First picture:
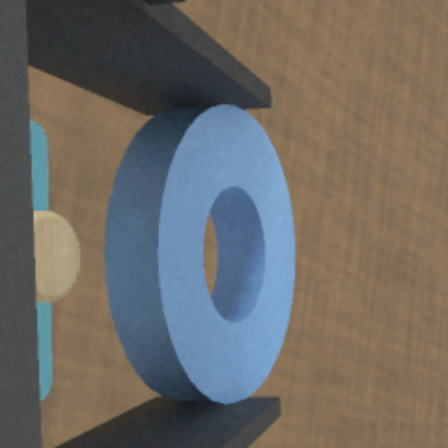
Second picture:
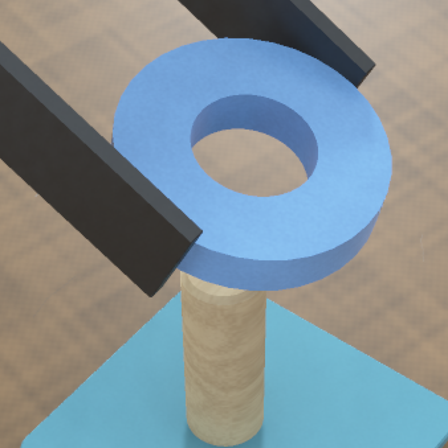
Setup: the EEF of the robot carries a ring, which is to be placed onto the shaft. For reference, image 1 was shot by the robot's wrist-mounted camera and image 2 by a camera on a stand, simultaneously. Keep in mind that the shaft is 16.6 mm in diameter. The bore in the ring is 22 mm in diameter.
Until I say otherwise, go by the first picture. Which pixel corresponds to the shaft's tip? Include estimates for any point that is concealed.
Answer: (50, 256)

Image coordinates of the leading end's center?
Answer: (186, 255)

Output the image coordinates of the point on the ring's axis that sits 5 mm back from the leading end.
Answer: (213, 254)

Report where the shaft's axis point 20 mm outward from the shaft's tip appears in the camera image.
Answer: (130, 253)

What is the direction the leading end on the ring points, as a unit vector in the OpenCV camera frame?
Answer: [-0.89, 0.00, 0.45]

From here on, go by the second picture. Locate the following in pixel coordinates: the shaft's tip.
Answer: (223, 268)

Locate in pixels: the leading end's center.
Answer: (246, 178)

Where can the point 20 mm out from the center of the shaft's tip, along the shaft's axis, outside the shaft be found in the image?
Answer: (222, 193)

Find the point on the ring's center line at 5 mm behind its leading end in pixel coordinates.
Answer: (250, 160)

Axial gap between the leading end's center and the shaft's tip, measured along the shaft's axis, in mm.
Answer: 27.4 mm

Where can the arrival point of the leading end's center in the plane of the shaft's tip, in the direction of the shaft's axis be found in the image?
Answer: (245, 283)

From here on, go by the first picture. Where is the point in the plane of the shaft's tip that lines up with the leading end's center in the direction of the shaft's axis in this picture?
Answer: (74, 258)

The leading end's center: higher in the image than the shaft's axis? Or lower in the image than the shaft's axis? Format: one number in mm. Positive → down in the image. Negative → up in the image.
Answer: 0.5

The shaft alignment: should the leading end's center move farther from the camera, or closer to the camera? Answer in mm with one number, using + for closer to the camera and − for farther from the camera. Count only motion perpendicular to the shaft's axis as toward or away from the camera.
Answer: 5.6

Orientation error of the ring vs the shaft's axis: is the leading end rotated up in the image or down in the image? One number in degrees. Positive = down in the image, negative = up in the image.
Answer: -1

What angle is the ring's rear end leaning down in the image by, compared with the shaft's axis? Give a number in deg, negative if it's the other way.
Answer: 1

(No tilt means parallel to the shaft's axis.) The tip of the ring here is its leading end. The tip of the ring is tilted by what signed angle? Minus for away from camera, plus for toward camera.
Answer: +11°

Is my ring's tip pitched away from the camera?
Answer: No.

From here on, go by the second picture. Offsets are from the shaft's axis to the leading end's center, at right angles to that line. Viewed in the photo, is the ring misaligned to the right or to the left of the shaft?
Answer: Right
